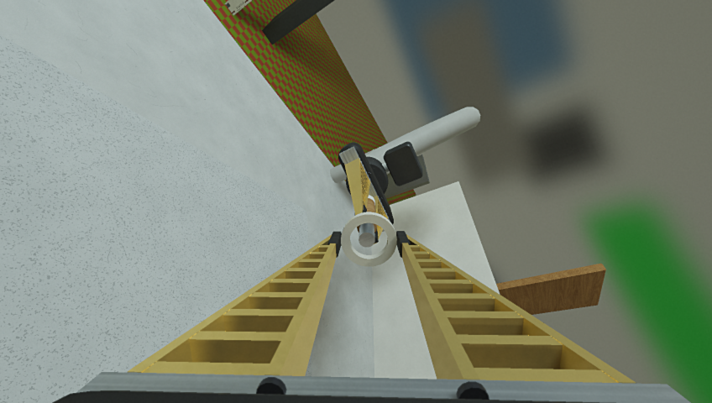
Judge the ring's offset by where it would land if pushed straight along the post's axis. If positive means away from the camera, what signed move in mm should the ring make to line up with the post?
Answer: +10.0 mm
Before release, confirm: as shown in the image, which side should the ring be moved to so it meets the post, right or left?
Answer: Left
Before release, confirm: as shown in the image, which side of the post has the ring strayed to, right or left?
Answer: Right
